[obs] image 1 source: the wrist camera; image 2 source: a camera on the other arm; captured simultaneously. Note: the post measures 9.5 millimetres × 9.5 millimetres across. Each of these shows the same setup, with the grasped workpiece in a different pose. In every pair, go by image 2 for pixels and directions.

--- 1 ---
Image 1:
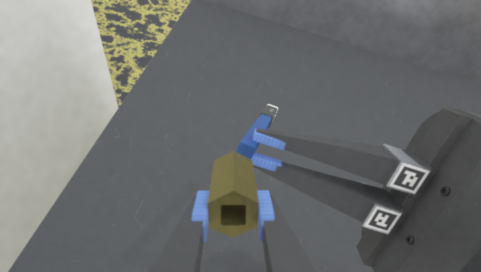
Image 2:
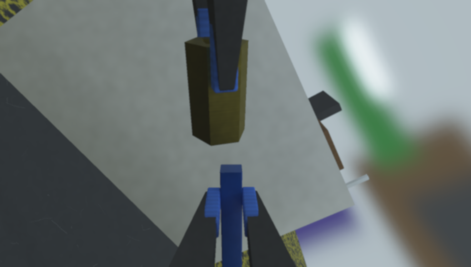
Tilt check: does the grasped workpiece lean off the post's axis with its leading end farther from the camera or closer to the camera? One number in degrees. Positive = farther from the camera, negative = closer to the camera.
16
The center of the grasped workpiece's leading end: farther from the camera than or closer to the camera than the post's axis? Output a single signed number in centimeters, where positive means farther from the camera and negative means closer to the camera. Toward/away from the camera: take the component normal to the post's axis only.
0.1
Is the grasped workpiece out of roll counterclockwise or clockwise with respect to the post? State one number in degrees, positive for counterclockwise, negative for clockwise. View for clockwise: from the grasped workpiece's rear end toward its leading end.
16

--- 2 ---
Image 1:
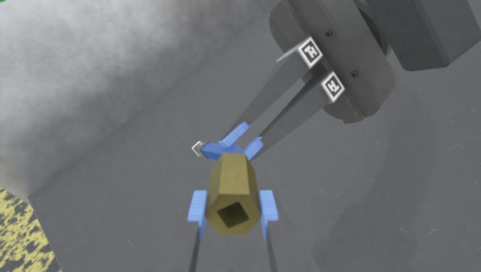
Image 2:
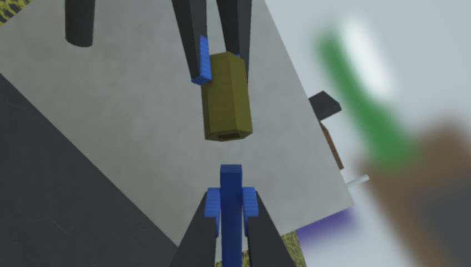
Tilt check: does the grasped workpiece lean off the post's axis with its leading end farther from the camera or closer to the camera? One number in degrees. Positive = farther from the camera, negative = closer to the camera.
-28
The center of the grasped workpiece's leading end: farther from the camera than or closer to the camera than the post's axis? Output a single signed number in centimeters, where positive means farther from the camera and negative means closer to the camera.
0.9
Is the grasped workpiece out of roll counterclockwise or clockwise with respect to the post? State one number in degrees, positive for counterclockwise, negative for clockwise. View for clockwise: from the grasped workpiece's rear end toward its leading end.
-9

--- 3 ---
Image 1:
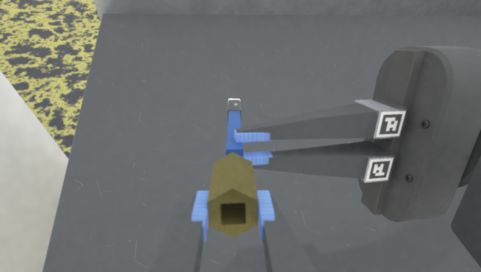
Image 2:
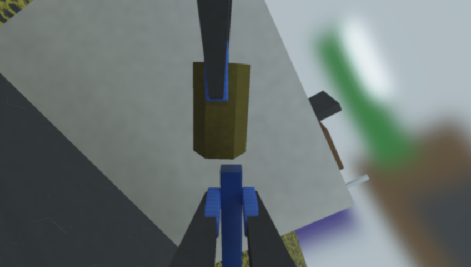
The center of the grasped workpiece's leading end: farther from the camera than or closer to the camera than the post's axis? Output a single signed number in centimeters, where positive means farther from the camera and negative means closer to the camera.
0.1
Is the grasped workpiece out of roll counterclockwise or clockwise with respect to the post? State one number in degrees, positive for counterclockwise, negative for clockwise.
2

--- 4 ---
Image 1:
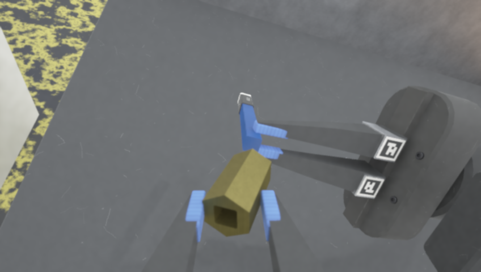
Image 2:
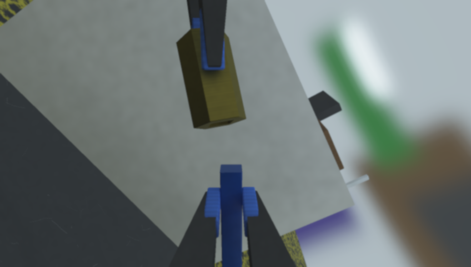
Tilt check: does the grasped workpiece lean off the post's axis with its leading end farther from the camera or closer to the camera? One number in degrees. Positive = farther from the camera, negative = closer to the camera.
-19
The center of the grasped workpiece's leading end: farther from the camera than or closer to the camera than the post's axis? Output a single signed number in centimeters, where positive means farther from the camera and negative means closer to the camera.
0.0
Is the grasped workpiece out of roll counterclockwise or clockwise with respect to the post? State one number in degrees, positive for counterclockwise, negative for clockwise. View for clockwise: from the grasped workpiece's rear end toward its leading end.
15
